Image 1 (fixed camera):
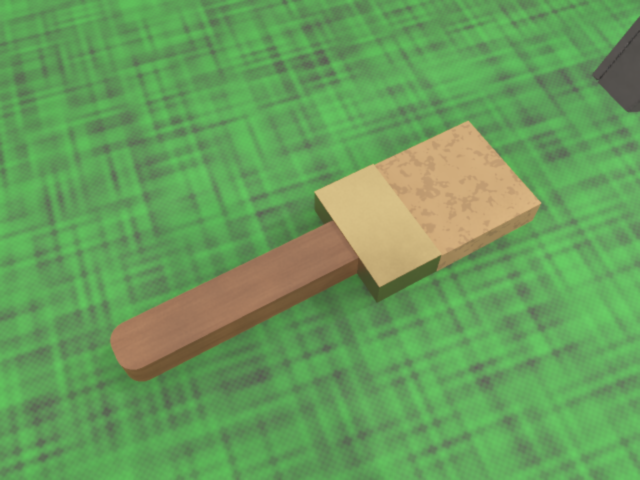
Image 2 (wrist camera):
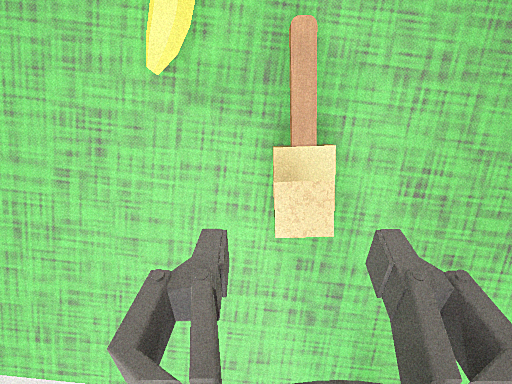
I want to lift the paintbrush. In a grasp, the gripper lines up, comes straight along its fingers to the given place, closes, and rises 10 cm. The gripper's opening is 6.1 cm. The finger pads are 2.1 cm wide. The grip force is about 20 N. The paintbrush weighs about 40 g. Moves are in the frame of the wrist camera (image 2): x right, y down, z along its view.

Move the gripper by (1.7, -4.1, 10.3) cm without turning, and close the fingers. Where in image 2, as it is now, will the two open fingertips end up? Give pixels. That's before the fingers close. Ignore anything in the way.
(262, 169) and (343, 169)

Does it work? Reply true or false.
true

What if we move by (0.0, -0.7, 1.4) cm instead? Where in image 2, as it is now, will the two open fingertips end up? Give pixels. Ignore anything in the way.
(230, 226) and (359, 226)

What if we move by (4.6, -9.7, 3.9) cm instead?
(317, 58) and (427, 58)

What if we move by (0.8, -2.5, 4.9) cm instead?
(248, 189) and (353, 190)

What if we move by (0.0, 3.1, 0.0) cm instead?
(228, 319) and (369, 319)
